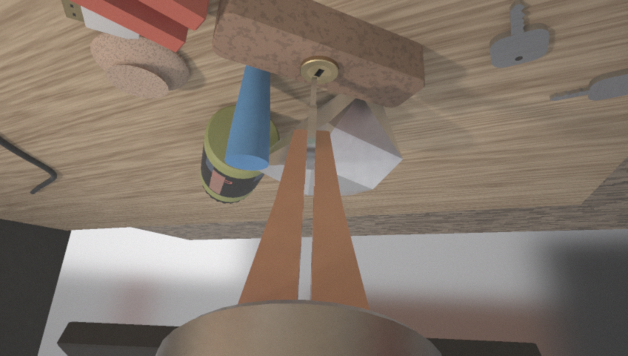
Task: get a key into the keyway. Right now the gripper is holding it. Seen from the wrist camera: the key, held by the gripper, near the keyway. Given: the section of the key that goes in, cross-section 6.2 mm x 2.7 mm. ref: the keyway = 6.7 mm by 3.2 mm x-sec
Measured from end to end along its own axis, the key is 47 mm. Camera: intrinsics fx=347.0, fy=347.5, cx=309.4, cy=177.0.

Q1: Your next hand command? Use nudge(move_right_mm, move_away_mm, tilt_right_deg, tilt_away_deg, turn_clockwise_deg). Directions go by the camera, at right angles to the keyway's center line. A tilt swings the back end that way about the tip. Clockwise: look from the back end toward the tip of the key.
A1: nudge(2.4, -1.4, 0, 1, 23)
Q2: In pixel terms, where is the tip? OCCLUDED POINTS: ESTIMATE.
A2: [314, 78]
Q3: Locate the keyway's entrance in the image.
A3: [319, 72]
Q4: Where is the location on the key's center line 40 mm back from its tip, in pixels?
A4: [311, 149]
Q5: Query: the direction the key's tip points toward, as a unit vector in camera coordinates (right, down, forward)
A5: [0.04, -0.94, 0.34]
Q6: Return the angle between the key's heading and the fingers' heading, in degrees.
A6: 30 deg
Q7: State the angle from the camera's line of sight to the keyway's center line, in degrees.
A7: 54 deg
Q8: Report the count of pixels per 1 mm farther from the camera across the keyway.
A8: 1.2
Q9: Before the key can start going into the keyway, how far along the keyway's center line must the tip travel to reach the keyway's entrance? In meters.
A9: 0.0023 m
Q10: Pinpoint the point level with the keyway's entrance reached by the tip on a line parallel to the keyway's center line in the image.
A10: [314, 74]
